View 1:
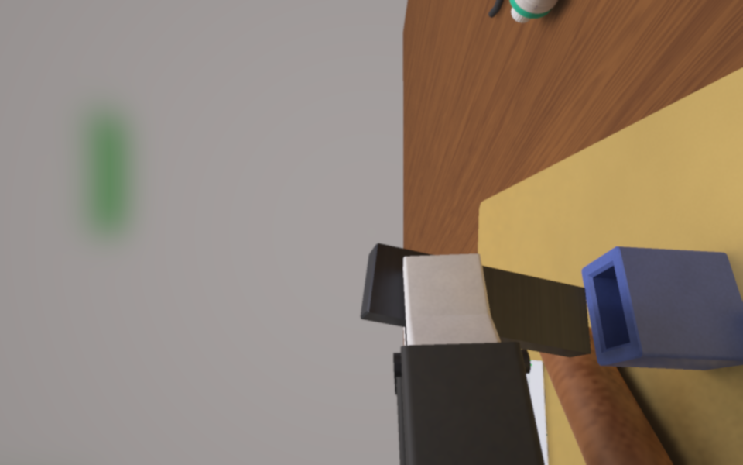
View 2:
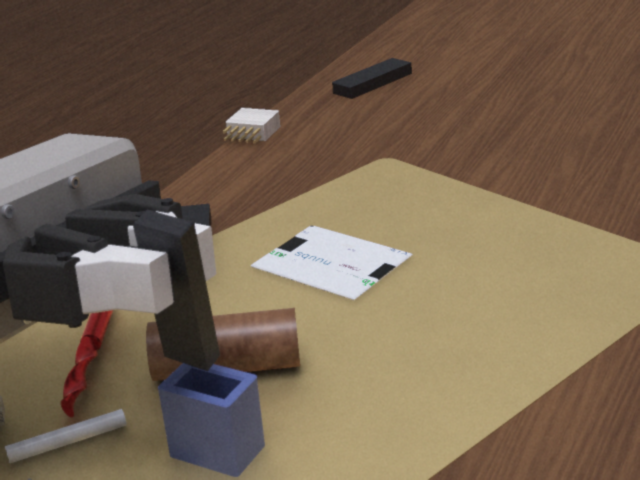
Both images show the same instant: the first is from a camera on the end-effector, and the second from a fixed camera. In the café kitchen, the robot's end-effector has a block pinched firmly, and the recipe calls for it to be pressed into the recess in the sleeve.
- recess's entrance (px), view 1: (607, 307)
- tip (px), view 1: (578, 322)
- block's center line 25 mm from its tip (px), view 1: (499, 307)
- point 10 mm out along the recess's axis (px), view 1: (573, 305)
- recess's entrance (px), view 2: (207, 381)
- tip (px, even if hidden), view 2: (192, 356)
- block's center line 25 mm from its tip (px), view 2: (181, 306)
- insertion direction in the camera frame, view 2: [0.07, 0.88, 0.47]
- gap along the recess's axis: 9.3 mm
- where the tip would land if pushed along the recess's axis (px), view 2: (195, 378)
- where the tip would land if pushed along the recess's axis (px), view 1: (610, 324)

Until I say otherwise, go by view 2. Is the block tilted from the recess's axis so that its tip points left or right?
right

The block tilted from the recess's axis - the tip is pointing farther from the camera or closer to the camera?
farther

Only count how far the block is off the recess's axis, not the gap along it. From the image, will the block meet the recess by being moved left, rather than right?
No

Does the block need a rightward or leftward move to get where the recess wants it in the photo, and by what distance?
Rightward, 4.0 mm

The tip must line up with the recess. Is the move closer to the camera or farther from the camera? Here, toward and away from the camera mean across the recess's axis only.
closer

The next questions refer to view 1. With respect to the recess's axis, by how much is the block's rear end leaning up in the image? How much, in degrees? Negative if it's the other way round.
8

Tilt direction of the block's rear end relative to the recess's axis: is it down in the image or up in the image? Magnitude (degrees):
8 degrees up
